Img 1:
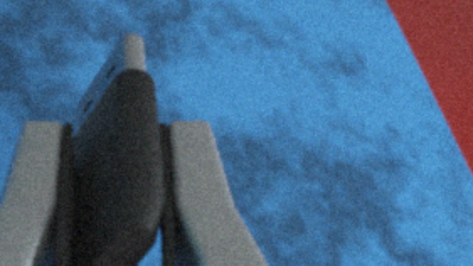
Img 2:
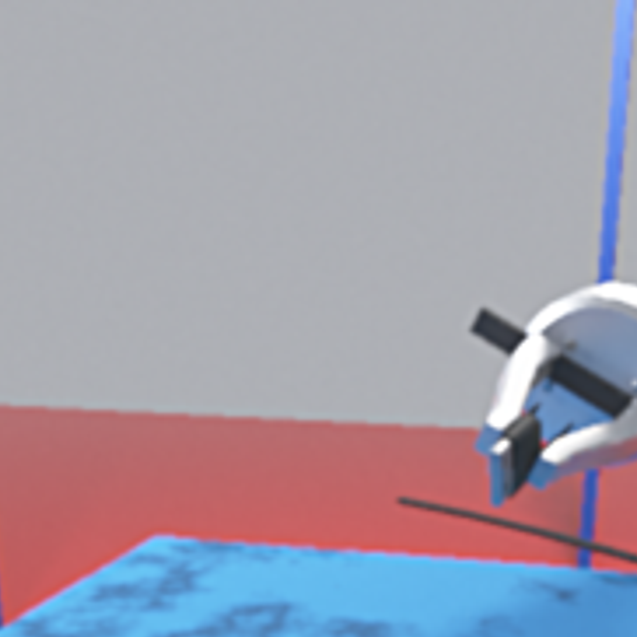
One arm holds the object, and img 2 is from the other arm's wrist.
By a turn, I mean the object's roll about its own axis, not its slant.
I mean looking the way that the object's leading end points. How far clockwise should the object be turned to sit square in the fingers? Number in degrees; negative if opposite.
-28.3
